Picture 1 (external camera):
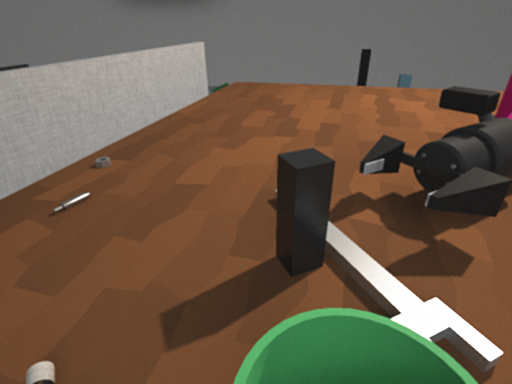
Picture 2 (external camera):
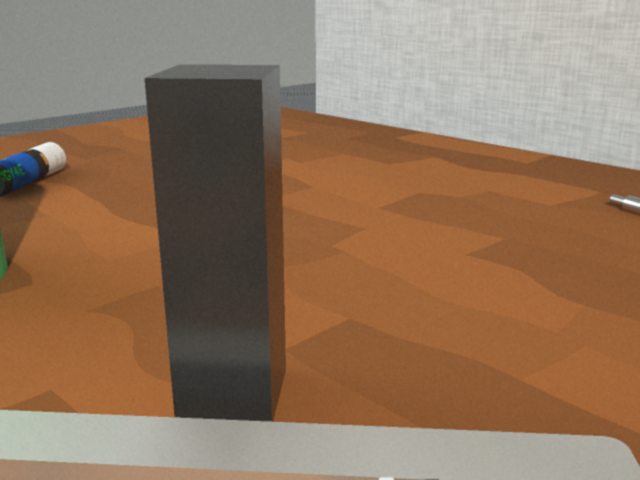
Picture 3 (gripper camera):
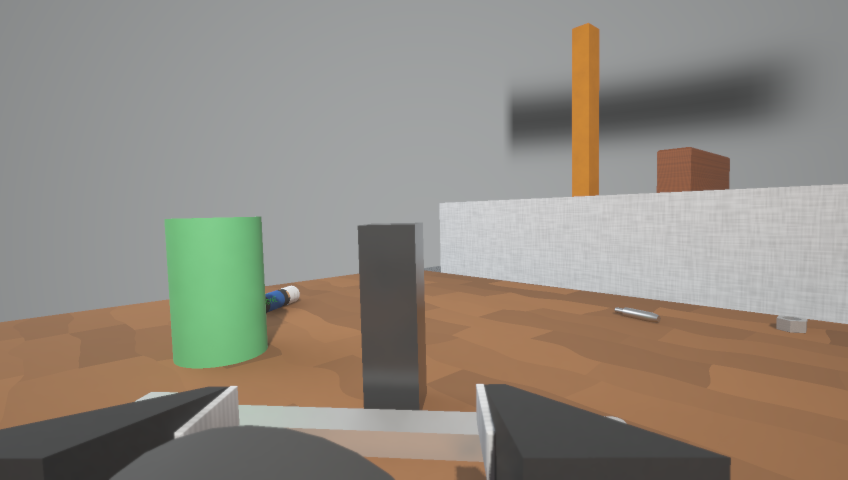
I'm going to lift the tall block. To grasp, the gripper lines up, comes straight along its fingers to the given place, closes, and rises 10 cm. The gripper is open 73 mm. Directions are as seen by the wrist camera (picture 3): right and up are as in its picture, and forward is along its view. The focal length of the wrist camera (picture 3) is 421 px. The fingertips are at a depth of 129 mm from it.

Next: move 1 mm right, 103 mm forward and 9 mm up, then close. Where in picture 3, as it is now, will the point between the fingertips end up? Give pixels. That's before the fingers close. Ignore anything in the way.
[388, 314]

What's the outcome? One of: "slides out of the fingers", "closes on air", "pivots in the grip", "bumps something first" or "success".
success

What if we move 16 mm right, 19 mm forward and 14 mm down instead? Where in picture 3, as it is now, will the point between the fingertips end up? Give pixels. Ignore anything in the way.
[410, 422]

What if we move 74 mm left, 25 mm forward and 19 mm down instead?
[166, 429]

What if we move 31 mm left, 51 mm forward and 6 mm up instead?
[302, 342]

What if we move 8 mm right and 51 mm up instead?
[382, 237]

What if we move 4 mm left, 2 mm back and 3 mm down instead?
[343, 415]

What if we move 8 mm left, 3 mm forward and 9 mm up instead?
[332, 370]

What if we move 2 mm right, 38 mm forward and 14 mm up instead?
[375, 330]
